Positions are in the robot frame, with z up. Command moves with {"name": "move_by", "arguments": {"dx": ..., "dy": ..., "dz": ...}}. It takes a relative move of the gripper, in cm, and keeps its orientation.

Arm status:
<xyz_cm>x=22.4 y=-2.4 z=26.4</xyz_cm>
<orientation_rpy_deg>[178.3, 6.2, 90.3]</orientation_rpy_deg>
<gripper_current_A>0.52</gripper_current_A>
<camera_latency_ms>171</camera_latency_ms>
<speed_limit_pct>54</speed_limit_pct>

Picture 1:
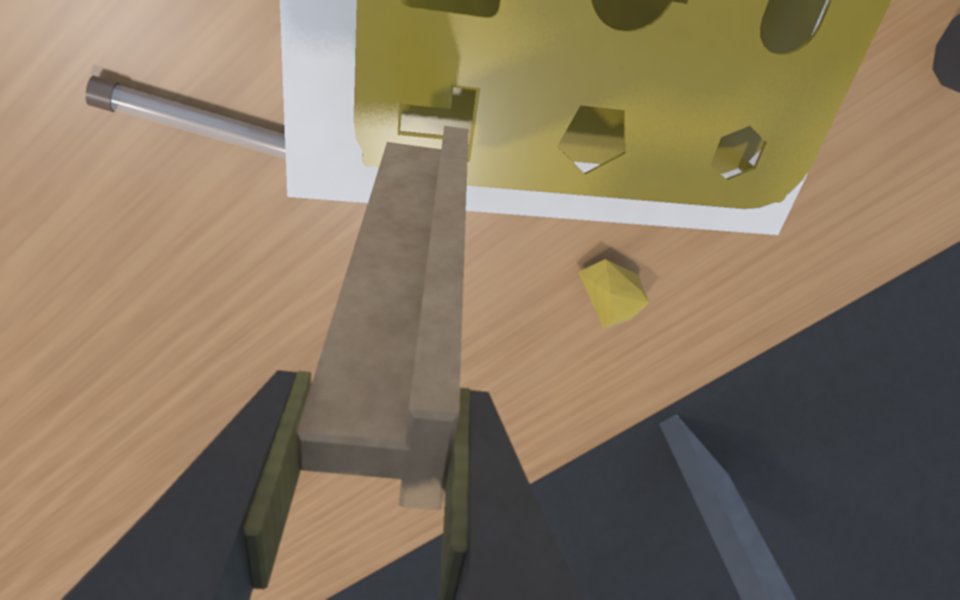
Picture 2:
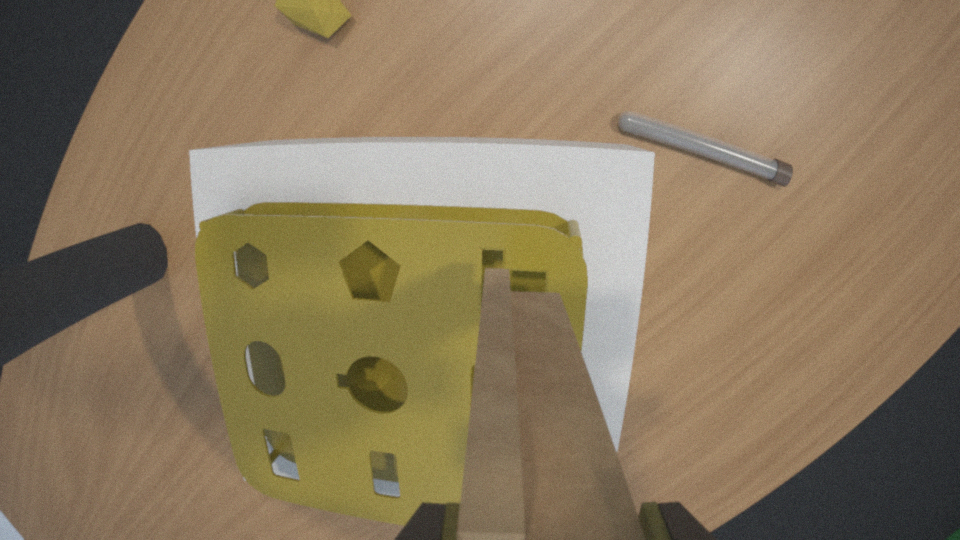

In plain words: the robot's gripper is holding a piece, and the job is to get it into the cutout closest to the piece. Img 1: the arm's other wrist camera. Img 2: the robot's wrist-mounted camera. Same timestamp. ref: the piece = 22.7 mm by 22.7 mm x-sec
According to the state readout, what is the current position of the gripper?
x=22.4 y=-2.4 z=26.4
